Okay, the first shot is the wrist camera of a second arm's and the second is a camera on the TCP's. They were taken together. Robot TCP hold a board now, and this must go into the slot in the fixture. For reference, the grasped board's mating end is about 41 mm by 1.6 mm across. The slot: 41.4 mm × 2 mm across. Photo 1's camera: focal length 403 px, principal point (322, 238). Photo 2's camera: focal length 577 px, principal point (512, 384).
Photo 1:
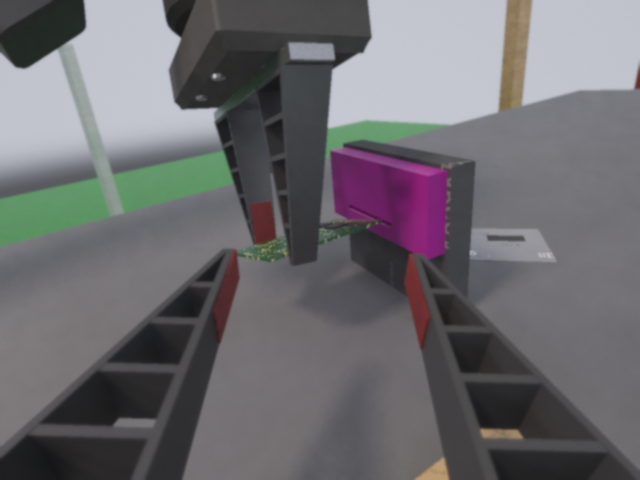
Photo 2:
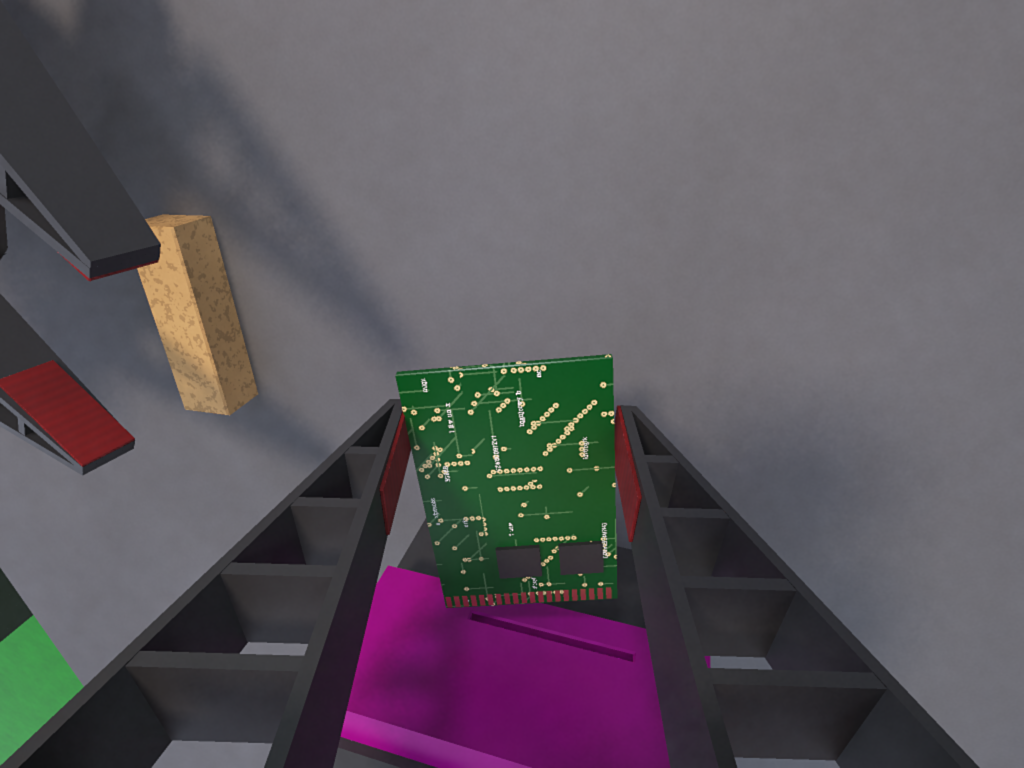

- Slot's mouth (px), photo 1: (368, 215)
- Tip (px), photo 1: (355, 221)
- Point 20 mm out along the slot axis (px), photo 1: (337, 224)
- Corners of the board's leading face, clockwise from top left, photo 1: (333, 219), (381, 219), (381, 222), (334, 222)
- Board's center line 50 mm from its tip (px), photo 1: (275, 248)
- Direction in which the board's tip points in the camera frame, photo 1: [0.80, -0.28, 0.53]
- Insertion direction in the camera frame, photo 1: [0.87, -0.26, 0.41]
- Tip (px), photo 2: (531, 601)
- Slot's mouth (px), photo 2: (549, 635)
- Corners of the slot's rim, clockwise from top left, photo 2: (472, 611), (633, 653), (633, 660), (469, 618)
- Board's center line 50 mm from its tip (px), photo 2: (510, 425)
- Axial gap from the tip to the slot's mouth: 11.7 mm
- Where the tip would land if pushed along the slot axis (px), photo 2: (528, 633)
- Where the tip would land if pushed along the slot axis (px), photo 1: (373, 215)
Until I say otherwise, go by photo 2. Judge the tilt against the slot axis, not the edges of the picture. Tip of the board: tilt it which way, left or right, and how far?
8.2° to the left
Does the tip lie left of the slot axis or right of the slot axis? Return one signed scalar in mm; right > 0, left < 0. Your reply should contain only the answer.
-5.4
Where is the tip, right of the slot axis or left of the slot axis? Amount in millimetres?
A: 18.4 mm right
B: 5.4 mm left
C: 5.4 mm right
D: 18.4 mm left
B
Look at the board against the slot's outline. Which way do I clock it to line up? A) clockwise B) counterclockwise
A
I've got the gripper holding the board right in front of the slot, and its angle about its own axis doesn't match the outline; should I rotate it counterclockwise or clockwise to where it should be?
Rotate it 14.1° clockwise.
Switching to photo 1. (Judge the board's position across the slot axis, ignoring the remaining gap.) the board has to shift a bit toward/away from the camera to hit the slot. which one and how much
away, 5.3 mm
